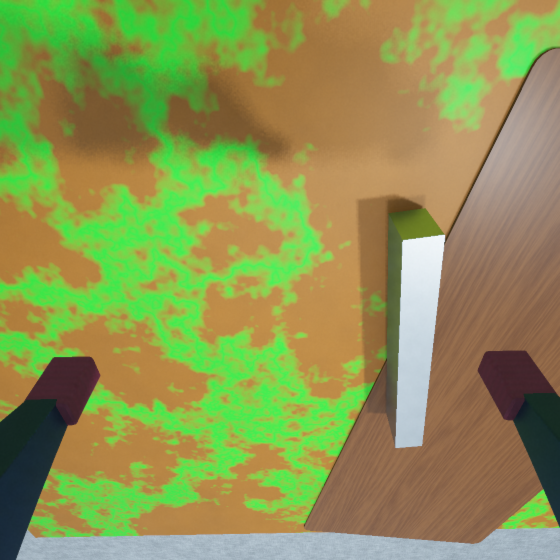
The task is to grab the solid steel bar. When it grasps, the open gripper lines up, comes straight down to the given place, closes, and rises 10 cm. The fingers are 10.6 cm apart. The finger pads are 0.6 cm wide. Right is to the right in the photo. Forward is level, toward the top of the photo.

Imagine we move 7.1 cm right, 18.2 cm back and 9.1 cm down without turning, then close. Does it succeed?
No.
